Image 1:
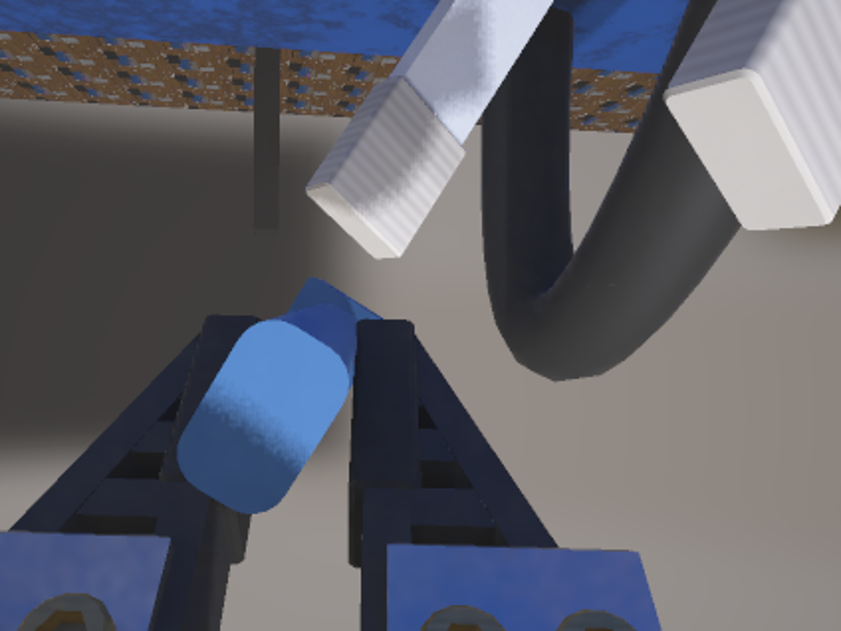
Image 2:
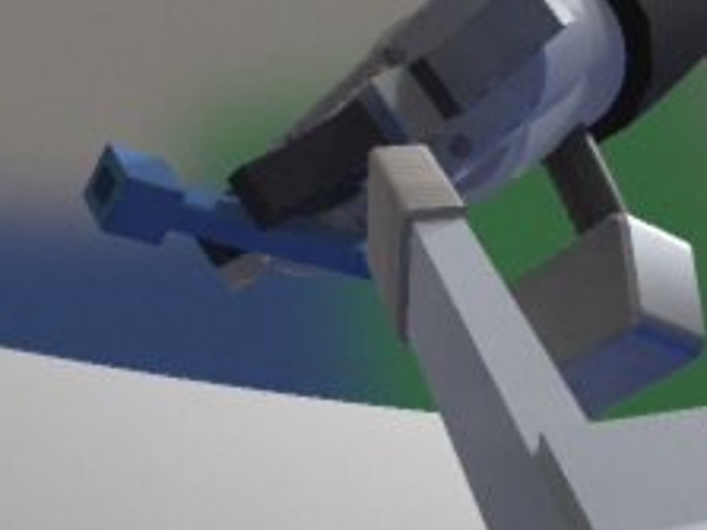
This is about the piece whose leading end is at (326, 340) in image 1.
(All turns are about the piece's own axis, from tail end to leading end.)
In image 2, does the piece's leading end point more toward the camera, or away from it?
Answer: toward

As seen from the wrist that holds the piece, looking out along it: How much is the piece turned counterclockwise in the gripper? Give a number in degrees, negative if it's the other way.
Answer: -31
